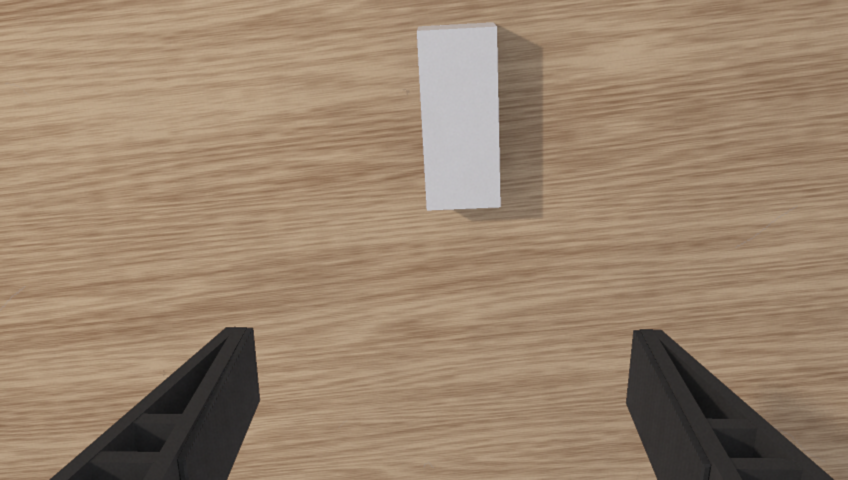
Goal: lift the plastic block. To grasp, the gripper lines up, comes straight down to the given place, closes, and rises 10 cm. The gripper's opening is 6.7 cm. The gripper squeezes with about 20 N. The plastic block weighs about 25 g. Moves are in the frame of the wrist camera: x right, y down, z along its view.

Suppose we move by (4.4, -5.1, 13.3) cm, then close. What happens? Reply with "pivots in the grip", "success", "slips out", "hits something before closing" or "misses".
hits something before closing

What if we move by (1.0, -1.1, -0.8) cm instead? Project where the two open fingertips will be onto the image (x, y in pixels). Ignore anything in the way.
(306, 304) and (703, 307)

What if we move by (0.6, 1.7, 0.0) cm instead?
(291, 455) and (663, 459)

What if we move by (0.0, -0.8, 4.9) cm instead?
(301, 300) and (574, 301)

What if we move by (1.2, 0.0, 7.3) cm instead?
(359, 320) and (601, 322)

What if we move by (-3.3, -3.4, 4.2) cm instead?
(155, 192) and (438, 193)

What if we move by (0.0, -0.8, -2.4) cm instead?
(222, 337) and (672, 340)

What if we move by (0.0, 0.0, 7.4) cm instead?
(316, 320) and (556, 321)

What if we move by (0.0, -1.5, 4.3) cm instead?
(297, 272) and (578, 273)
